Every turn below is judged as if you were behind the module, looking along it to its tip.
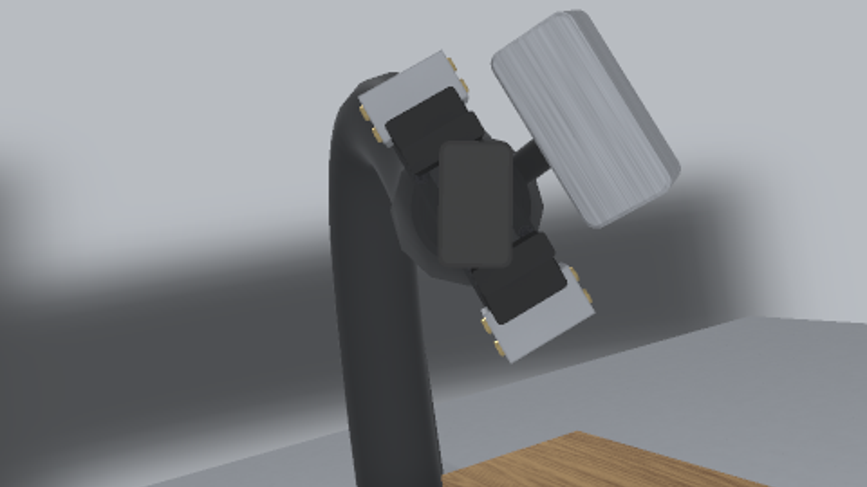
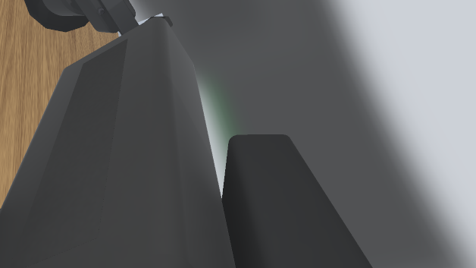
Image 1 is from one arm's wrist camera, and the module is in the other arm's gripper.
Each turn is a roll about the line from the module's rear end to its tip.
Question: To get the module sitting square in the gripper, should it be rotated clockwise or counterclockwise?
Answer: clockwise

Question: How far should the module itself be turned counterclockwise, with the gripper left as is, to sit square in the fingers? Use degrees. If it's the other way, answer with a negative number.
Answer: -31

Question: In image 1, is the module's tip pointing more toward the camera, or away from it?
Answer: toward
